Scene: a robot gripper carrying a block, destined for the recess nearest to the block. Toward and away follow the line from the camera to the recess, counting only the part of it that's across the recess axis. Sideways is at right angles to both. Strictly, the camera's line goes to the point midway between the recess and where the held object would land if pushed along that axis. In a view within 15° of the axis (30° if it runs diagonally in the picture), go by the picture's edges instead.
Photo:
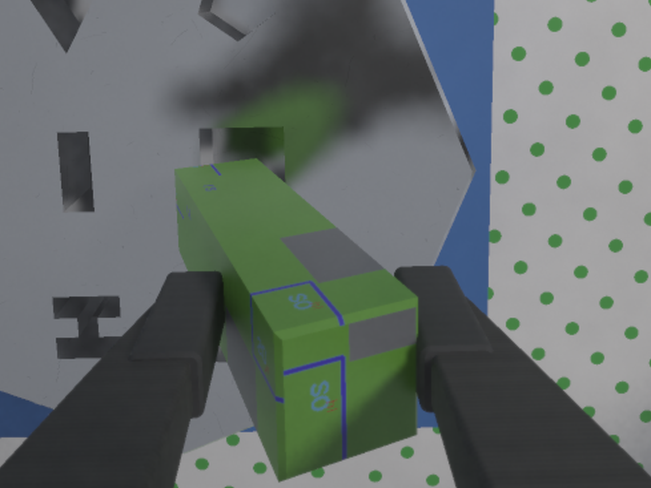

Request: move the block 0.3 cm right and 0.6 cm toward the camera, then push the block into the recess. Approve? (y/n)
No. Swing the block's tail end 20 deg left and 9 deg away from the camera, pivoting on its tip. Then make that move, and guide it straight in.
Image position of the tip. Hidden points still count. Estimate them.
[217, 202]
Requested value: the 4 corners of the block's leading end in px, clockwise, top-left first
[177, 170], [252, 161], [255, 232], [181, 245]
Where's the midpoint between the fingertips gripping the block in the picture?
[309, 294]
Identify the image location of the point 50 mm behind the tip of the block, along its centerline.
[287, 299]
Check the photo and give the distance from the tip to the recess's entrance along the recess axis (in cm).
1.2 cm
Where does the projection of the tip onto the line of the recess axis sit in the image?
[237, 183]
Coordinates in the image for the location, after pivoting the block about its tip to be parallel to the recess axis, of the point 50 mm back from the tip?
[172, 314]
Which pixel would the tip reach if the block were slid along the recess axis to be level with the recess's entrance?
[224, 185]
